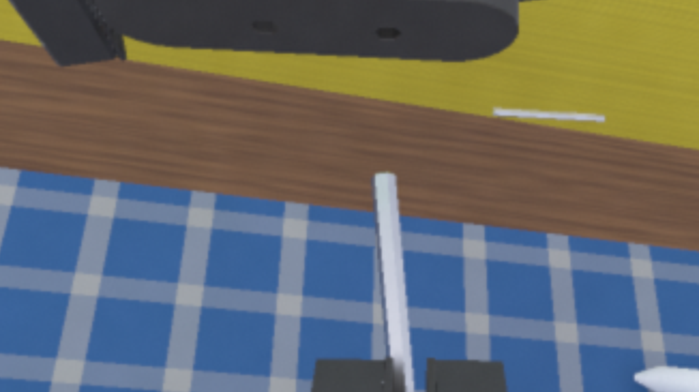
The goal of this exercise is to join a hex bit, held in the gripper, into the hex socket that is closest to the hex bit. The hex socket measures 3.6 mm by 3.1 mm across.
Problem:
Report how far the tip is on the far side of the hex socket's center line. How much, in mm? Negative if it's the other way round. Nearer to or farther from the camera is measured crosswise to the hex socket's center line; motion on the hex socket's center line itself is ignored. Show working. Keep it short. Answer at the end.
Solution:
Tip at (382, 175), hex socket at (387, 34)
Gap along the axis ≈ 18.1 mm
Pushed straight in, it lands at (384, 42)
Its miss has a component of 7.8 px further from the camera
Scale that way ≈ 3.5 px/mm
Offset = 7.8 / 3.5 = 2.2 mm
Final answer: 2.2
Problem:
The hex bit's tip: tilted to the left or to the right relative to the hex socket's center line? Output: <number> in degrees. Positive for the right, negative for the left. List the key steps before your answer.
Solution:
Tip at (382, 175)
20 mm back along its center line: (395, 323)
If it were straight, that would be at (381, 323)
The difference has a component of 14.5 px to the right
At about 7.47 px/mm, that's 14.5 / 7.47 = 1.9 mm
Its back end leans asin(1.9 / 20) = 5° that way, so its tip points to the left
Final answer: -5
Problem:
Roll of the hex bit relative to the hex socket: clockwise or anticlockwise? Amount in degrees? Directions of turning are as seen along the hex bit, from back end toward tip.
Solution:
Can't tell exactly from this view: probably between 7° anticlockwise and 48° anticlockwise. I'd look again from closer, or from another side.
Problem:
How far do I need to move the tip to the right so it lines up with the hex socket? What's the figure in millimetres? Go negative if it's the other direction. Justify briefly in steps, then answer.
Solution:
Tip at (382, 175), hex socket at (387, 34)
Gap along the axis ≈ 18.1 mm
Pushed straight in, it lands at (384, 42)
Its miss has a component of 3.5 px to the left
Scale that way ≈ 7.5 px/mm
Offset = 3.5 / 7.5 = 0.5 mm
Final answer: 0.5
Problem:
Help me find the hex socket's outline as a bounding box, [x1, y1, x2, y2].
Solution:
[374, 28, 400, 40]
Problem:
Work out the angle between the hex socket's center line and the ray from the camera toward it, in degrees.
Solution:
65
